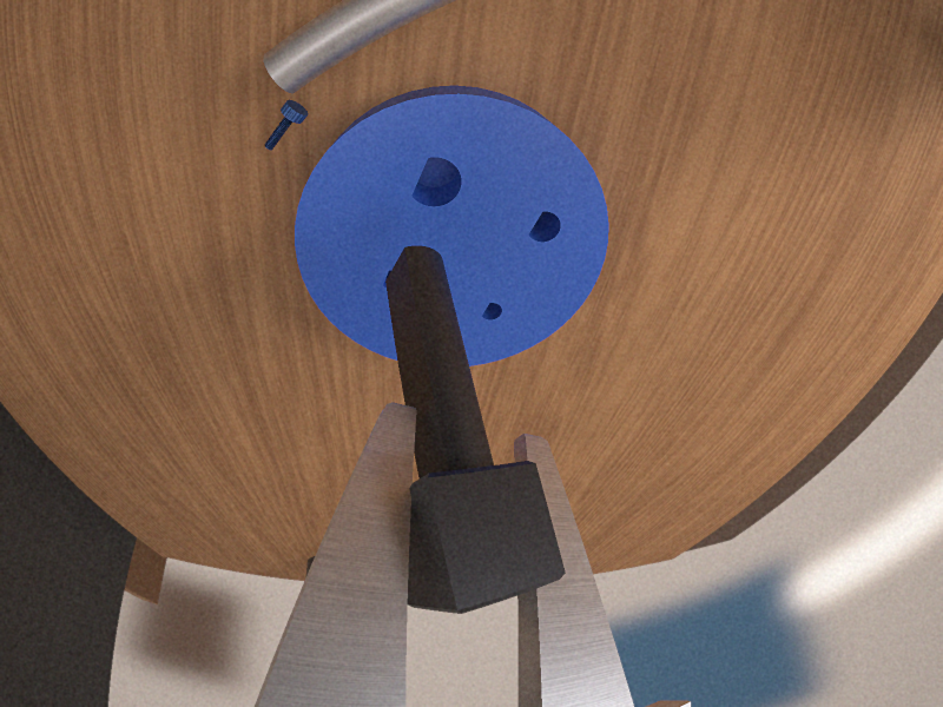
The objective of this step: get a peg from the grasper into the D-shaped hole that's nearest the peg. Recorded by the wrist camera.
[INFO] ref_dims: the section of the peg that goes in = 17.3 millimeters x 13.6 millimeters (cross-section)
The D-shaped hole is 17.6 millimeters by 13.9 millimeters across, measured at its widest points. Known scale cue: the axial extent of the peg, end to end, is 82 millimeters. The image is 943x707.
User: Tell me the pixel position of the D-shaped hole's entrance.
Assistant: (434, 182)

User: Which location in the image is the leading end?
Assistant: (411, 267)

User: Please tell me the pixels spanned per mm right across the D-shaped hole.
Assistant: 3.1

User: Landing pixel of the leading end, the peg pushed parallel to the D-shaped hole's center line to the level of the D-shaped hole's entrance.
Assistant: (415, 212)

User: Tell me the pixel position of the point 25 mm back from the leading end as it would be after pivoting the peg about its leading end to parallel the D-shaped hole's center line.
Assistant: (407, 328)

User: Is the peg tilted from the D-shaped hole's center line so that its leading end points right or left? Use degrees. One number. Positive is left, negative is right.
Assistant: 10

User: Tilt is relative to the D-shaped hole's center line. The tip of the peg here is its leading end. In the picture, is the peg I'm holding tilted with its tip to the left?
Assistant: Yes

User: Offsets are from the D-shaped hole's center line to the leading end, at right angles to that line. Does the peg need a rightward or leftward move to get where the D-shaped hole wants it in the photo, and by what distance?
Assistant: Rightward, 6 mm

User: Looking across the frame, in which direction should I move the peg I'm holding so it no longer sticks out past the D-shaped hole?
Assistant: To the right.

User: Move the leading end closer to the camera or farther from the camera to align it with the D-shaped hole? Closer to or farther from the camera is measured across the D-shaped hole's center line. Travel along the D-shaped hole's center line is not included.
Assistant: Closer

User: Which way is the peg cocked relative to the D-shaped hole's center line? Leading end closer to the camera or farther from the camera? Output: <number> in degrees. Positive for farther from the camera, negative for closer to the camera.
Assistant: -18

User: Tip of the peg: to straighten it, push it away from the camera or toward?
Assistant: Away
